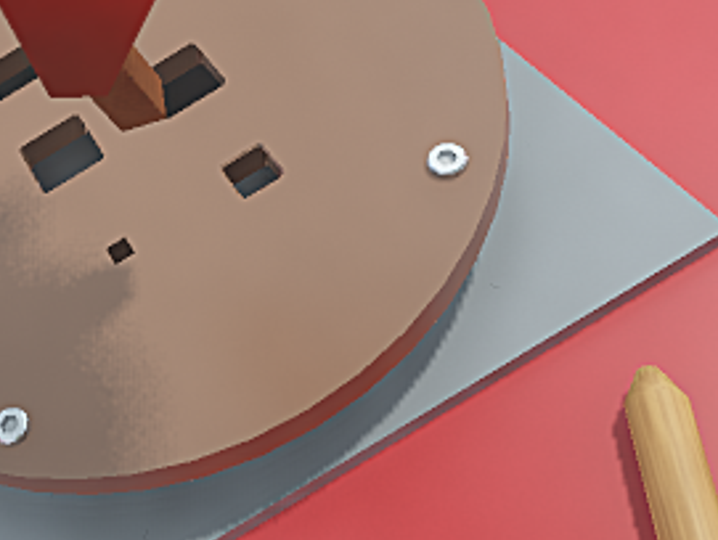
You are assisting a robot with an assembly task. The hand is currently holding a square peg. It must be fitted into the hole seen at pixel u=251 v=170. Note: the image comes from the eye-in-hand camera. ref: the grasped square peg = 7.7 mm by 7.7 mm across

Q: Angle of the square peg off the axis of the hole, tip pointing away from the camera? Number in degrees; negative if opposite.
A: 7
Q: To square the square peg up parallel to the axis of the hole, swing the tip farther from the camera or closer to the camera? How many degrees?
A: closer, 7°
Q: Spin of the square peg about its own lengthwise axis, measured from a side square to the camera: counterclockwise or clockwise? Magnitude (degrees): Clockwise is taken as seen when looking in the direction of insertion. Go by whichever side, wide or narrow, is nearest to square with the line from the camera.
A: clockwise, 28°
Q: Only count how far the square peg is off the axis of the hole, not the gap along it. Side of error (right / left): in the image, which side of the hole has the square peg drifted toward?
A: Left
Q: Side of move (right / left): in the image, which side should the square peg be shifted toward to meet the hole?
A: Right
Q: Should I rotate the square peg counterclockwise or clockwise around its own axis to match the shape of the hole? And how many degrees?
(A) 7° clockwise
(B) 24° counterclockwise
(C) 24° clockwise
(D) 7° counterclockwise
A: B
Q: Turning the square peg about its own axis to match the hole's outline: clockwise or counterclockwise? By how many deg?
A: counterclockwise, 24°
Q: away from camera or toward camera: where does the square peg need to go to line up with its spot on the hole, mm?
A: away from camera, 5.4 mm
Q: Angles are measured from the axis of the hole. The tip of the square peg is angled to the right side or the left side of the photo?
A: It is angled to the right side.
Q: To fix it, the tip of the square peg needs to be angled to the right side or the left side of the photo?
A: It needs to be angled to the left side.
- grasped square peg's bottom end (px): (141, 105)
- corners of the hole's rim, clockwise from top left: (220, 167), (259, 143), (283, 173), (243, 198)
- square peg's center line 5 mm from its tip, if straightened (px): (131, 86)
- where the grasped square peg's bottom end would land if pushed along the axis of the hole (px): (200, 219)
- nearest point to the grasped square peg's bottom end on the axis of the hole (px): (200, 51)
